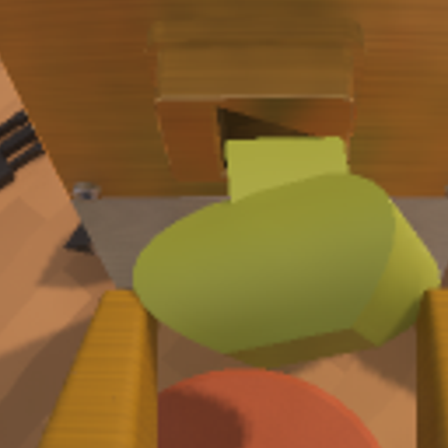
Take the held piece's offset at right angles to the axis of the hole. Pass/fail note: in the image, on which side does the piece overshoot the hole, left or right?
Right
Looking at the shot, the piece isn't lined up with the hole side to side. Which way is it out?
Right
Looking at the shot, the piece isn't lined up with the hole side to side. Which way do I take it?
Left
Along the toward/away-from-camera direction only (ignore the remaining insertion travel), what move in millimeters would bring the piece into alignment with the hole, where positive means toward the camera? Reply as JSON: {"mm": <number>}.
{"mm": -6}
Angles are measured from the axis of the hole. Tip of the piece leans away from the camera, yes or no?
No
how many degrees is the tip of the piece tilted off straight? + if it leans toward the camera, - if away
+3°
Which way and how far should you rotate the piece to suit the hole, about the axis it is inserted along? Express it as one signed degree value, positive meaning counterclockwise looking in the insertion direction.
-22°
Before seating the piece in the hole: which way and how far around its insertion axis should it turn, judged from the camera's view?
clockwise 22°
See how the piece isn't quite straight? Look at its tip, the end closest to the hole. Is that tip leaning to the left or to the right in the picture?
Left
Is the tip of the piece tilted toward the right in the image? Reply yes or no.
no
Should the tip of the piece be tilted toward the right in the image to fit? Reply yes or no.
yes
